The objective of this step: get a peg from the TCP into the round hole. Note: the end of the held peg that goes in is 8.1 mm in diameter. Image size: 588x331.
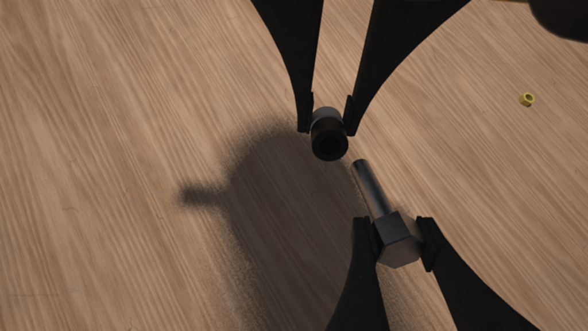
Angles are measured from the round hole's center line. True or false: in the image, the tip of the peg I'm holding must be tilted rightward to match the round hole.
True
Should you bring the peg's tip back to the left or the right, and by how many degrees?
The right, 7°
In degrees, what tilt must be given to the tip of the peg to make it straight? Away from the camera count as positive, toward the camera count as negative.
+6°
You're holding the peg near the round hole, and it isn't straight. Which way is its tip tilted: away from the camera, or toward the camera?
toward
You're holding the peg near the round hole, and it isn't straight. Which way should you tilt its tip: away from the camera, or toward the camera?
away
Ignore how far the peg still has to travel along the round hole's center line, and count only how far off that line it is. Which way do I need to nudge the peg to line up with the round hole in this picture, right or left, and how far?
Left, 9.6 mm
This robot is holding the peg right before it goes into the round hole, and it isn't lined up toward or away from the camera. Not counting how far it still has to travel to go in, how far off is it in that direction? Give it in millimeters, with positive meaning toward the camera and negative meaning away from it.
-12.0 mm
